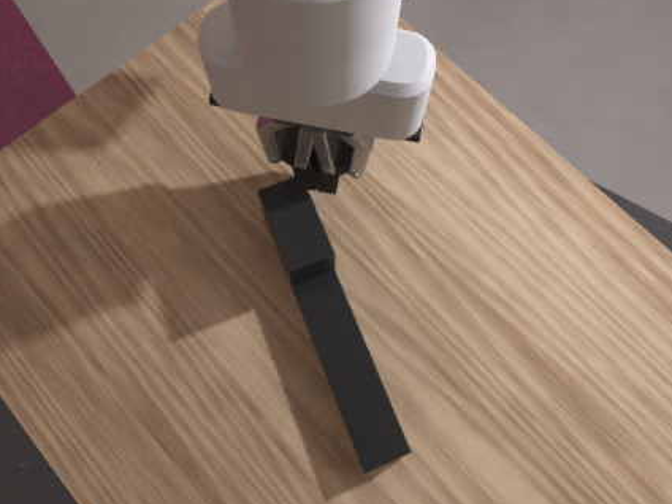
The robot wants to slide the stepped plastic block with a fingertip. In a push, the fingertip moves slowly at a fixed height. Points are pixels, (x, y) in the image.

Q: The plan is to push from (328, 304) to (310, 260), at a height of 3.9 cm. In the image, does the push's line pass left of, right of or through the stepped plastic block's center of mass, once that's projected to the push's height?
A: Through it

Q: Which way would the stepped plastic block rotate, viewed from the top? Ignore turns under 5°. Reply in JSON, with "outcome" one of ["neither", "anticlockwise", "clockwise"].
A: {"outcome": "neither"}
